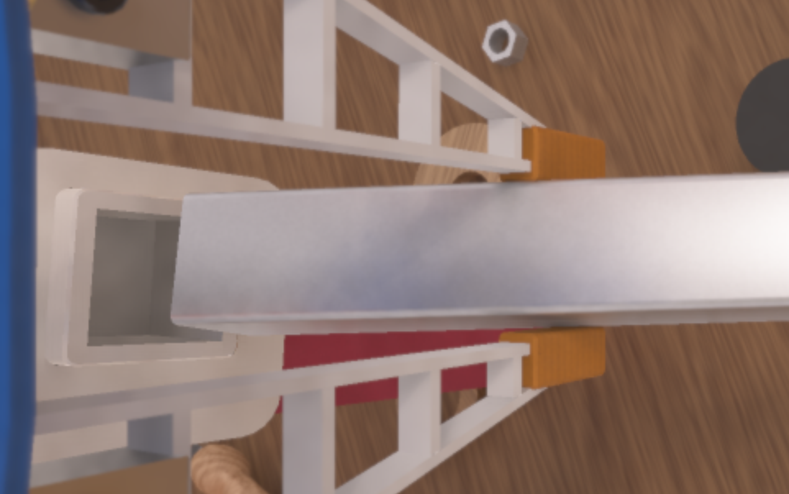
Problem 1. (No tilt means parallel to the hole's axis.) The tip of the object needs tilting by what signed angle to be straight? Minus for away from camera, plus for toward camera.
-21°
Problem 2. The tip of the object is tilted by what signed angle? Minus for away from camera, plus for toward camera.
+21°
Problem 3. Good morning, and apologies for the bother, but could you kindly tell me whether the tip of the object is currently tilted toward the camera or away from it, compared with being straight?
Toward
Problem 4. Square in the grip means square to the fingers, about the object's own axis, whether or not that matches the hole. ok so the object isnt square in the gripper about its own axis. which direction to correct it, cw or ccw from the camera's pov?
ccw
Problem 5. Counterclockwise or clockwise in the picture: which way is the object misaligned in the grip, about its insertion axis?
clockwise
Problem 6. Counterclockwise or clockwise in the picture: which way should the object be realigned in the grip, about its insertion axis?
counterclockwise
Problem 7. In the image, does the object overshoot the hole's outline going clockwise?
Yes.
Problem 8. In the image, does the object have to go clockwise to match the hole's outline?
No.
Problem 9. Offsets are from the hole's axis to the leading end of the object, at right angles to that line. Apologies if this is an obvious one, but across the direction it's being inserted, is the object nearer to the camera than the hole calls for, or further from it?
further
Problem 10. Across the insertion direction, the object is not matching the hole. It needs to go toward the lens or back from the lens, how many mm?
Toward the lens, 4 mm.
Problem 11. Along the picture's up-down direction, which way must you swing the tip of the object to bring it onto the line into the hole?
Upward
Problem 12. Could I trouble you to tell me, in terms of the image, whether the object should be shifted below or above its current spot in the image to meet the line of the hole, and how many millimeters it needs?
Below, 2 mm
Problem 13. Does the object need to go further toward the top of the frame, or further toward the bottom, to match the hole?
Further toward the bottom
